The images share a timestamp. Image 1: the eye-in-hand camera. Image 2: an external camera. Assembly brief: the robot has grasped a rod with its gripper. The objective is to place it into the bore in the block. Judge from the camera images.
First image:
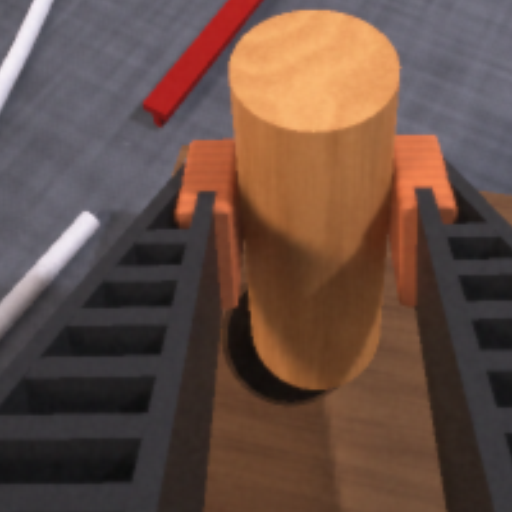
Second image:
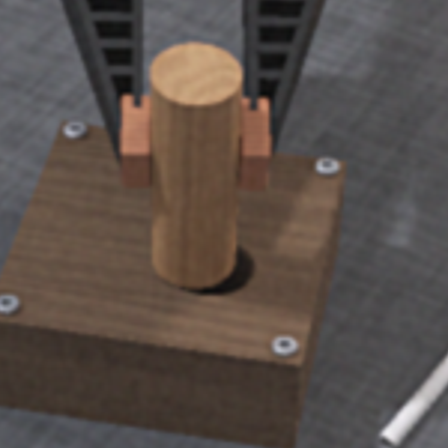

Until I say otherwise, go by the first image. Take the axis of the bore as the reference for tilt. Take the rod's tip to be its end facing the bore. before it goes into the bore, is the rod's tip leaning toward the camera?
yes
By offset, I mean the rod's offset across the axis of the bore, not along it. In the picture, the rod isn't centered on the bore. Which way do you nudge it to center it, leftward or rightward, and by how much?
Leftward, 4.7 mm
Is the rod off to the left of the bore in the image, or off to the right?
It's off to the right.
